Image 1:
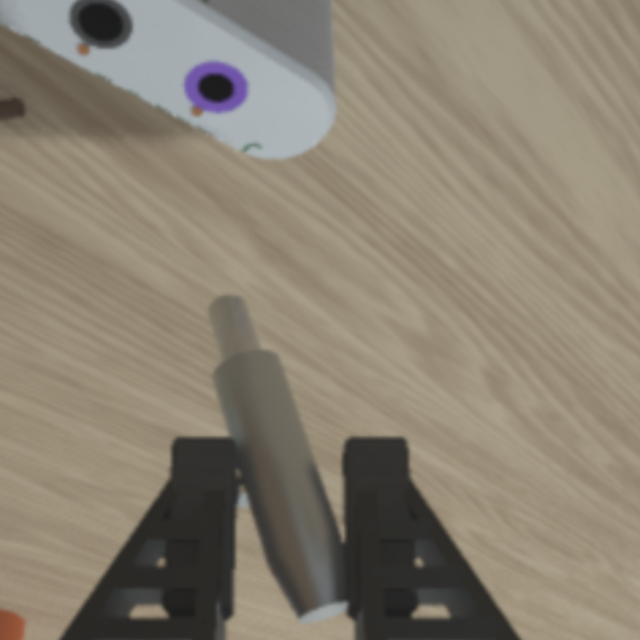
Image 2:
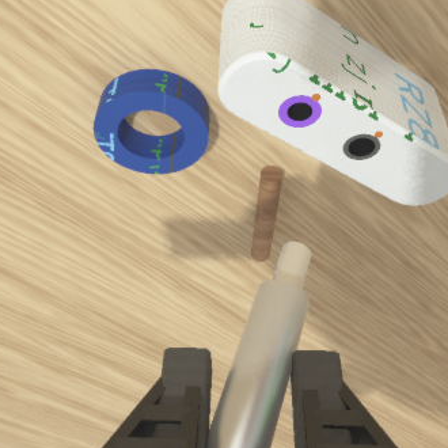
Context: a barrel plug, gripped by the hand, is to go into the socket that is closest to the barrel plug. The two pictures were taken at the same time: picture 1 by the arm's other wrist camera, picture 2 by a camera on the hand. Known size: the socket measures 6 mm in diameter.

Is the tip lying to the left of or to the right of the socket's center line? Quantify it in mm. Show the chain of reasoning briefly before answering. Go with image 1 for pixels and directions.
Tip at (224, 302), socket at (216, 88)
Gap along the axis ≈ 40.6 mm
Pushed straight in, it lands at (235, 98)
Its miss has a component of 19.4 px right
Scale that way ≈ 6.26 px/mm
Offset = 19.4 / 6.26 = 3.1 mm
So: Right, 3.1 mm
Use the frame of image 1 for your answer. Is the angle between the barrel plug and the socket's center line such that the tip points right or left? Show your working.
Tip at (224, 302)
30 mm back along its center line: (288, 502)
If it were straight, that would be at (214, 509)
The difference has a component of 73.9 px right
At about 8.41 px/mm, that's 73.9 / 8.41 = 8.8 mm
Its back end leans asin(8.8 / 30) = 17° that way, so its tip points left
So: Left
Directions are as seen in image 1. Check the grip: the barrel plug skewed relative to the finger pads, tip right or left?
Left
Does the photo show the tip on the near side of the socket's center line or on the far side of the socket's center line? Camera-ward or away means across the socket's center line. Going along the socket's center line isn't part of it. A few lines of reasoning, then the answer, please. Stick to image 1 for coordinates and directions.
Image 1: tip at (224, 302), socket at (216, 88)
Image 2: tip at (298, 247), socket at (299, 111)
Let g be the gap along the axis, d the offset away from image 1's camera, and s the offset to the right in image 1
s ≈ 3.1 mm
In image 1 it looks 27.7 mm out along the axis: 0.65 g + 0.76 d - 0.01 s = 27.7
In image 2 it looks 25.5 mm out along the axis: 0.67 g - 0.72 d - 0.17 s = 25.5
Solving: g = 40.7 mm, d = 1.7 mm
So: Far side
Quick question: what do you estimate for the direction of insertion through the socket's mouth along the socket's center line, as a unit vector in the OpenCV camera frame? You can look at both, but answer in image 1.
[0.00, -0.85, 0.52]
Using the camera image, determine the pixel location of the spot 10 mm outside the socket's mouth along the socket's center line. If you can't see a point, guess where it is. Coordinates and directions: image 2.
(302, 141)
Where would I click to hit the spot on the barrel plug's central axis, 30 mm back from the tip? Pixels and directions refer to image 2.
(252, 398)
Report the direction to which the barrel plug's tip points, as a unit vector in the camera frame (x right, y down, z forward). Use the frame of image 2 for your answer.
[0.34, -0.66, 0.67]
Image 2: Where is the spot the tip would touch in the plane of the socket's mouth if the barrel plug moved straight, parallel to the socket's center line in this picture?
(288, 105)
